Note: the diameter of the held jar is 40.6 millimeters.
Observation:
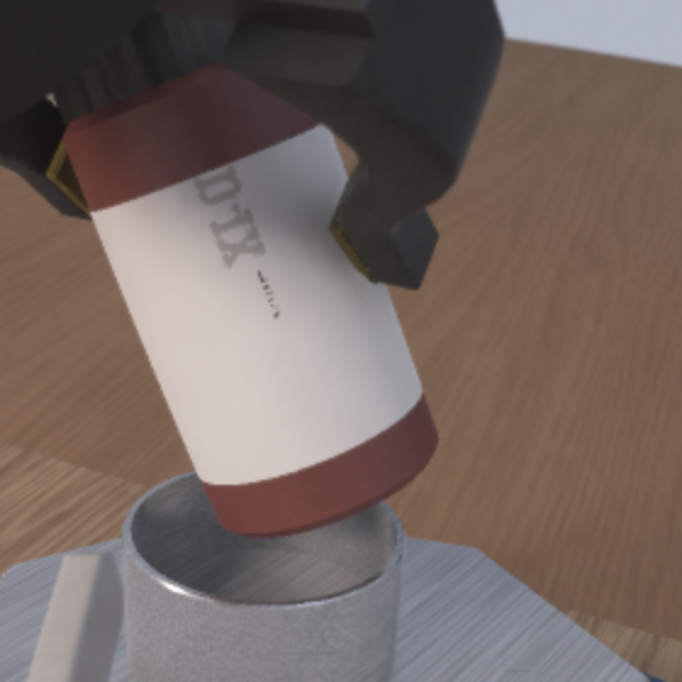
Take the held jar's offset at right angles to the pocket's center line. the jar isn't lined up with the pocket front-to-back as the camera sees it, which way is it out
forward, toward the camera
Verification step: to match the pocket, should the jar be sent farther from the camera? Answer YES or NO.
YES
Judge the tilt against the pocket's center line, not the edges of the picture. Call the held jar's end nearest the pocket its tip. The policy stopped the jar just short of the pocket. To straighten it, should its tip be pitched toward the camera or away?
Its tip should be pitched away from the camera.
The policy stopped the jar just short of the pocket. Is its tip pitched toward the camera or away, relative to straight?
Its tip is pitched toward the camera.
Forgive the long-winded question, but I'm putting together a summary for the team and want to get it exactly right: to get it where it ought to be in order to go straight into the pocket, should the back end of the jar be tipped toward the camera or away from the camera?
Toward
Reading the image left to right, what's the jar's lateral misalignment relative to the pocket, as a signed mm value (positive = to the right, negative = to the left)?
+11.4 mm
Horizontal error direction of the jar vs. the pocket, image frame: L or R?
R
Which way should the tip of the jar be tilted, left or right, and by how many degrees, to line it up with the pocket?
Left, 24 degrees
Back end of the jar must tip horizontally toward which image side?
Right
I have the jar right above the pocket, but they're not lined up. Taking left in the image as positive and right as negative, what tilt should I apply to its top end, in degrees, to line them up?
-24°
